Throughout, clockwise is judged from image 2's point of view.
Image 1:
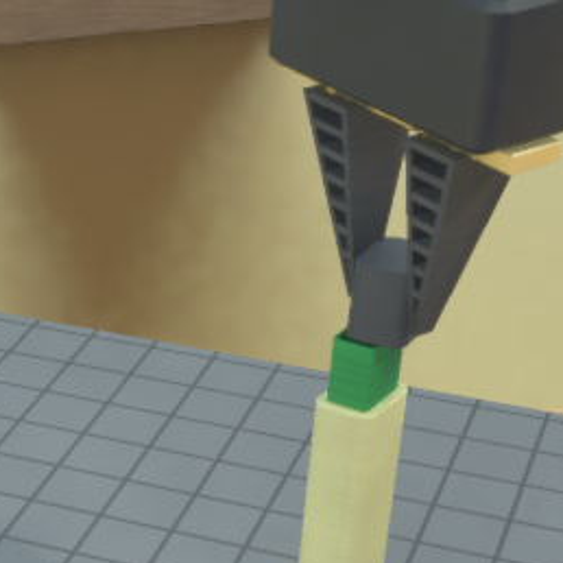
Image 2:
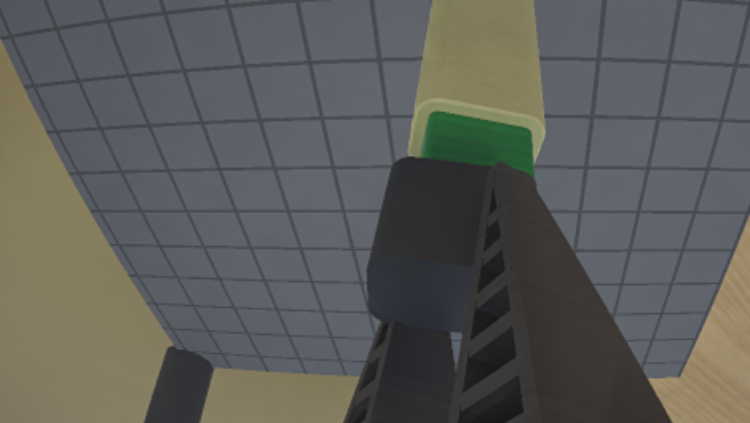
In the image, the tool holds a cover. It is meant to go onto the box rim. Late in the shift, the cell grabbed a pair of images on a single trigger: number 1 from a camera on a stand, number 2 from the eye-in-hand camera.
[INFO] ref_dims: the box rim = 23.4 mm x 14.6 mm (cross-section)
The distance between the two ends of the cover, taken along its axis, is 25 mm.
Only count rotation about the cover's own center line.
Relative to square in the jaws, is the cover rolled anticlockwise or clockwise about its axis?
anticlockwise
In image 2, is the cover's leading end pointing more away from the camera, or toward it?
away
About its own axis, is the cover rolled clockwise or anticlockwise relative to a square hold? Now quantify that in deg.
anticlockwise, 29°
